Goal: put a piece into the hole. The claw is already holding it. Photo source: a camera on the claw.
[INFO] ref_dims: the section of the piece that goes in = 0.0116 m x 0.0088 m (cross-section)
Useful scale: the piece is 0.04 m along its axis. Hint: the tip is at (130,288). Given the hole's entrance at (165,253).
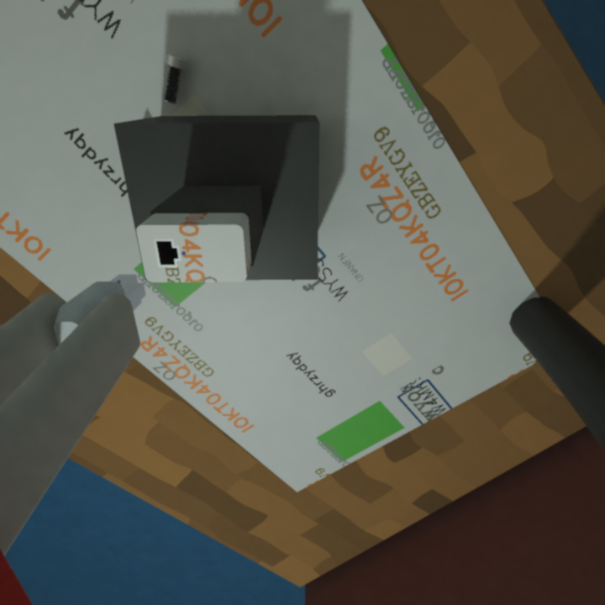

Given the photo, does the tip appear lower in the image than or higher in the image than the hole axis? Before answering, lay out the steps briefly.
Tip at (130,288), hole at (165,253)
Gap along the axis ≈ 42.4 mm
Pushed straight in, it lands at (165,249)
Its miss has a component of 3.6 px toward the top of the picture
Scale that way ≈ 2.02 px/mm
Offset = 3.6 / 2.02 = 1.8 mm
=> higher
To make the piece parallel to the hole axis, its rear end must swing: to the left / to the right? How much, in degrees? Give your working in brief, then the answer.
Tip at (130,288)
10 mm back along its center line: (118,299)
If it were straight, that would be at (120,300)
The difference has a component of 1.4 px to the left
At about 2.79 px/mm, that's 1.4 / 2.79 = 0.5 mm
Its rear end leans asin(0.5 / 10) = 3° that way, so its tip points to the right
=> right, 3°
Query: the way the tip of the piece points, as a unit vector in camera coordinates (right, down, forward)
[0.05, -0.42, 0.91]
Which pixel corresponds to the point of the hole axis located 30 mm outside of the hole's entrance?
(143,279)
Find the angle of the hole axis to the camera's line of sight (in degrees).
28°
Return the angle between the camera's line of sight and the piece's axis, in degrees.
34°
